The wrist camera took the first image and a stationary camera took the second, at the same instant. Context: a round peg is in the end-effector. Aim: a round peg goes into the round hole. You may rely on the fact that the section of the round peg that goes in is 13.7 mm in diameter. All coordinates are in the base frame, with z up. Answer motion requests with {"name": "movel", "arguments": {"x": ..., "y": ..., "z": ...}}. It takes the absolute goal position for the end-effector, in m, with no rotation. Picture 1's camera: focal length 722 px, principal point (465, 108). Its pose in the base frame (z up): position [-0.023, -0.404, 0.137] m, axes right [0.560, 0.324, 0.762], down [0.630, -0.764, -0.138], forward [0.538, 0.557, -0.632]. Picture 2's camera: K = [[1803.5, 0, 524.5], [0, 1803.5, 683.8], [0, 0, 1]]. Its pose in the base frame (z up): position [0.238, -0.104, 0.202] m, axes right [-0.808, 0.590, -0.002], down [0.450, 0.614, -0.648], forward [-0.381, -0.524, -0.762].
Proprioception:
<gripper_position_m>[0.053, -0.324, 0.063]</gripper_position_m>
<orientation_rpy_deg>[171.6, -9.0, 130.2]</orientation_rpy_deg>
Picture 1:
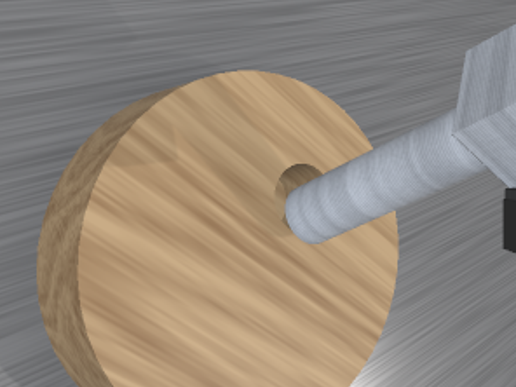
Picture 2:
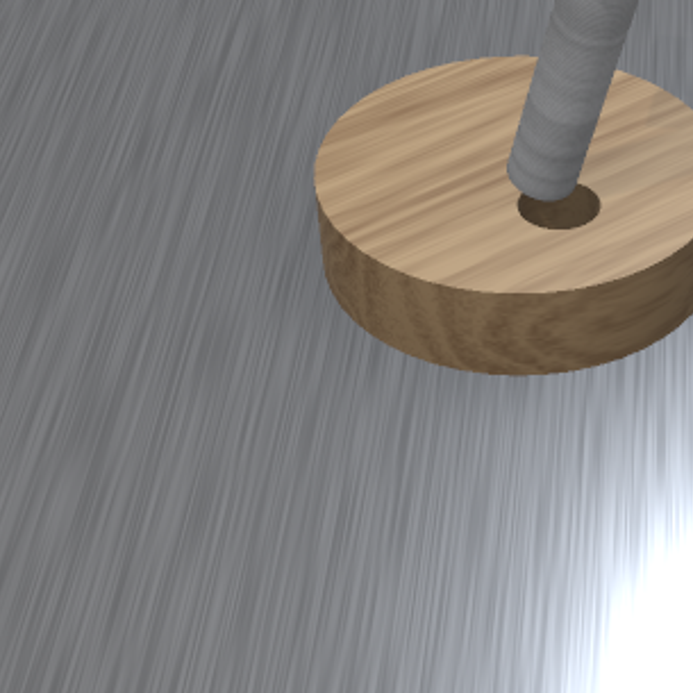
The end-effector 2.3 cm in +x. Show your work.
Now at [0.053, -0.324, 0.063]
Move by [0.023, 0.000, 0.000]
x: 0.053 + 0.023 = 0.076
y: -0.324 + 0.000 = -0.324
z: 0.063 + 0.000 = 0.063
Answer: {"name": "movel", "arguments": {"x": 0.076, "y": -0.324, "z": 0.063}}
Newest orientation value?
[171.6, -9.0, 130.2]
